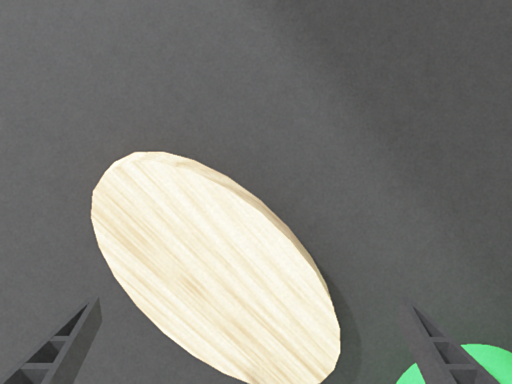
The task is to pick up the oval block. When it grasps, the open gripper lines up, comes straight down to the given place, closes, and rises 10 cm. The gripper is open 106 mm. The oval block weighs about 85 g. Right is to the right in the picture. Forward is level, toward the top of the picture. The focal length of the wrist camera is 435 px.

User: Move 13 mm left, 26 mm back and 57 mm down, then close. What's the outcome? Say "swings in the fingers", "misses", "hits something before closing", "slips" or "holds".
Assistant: holds

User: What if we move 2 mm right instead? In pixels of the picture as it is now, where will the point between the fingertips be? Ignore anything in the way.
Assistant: (257, 309)

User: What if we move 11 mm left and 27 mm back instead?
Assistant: (220, 369)
